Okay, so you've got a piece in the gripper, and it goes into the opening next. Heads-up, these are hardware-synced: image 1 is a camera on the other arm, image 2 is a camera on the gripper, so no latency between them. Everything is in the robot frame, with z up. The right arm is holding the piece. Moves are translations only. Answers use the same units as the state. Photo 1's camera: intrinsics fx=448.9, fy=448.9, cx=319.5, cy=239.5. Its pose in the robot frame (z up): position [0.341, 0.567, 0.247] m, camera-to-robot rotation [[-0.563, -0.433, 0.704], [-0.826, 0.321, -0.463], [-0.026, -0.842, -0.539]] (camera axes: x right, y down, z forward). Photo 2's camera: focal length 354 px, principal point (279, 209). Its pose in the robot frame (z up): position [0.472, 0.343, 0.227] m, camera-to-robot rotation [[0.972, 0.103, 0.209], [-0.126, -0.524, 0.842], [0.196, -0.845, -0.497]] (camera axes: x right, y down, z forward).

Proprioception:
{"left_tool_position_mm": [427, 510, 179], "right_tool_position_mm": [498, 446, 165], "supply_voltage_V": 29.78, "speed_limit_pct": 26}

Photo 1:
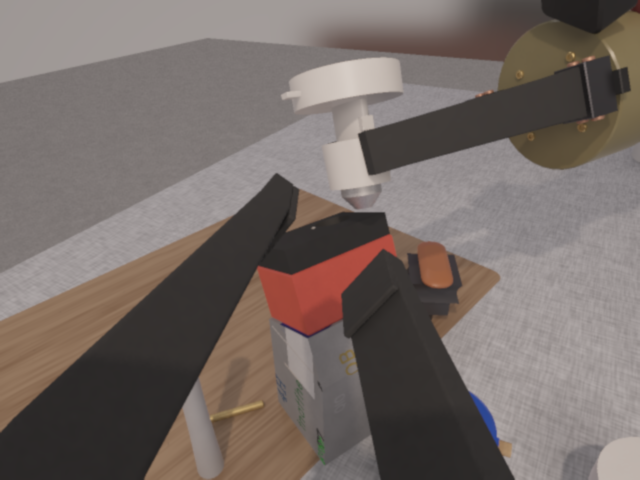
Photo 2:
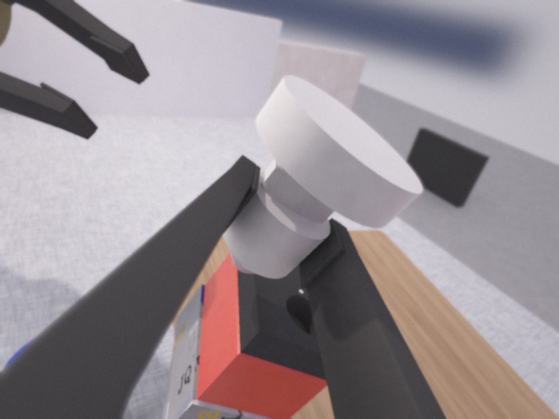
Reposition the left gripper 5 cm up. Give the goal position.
[427, 510, 229]

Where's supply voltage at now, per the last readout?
29.78 V
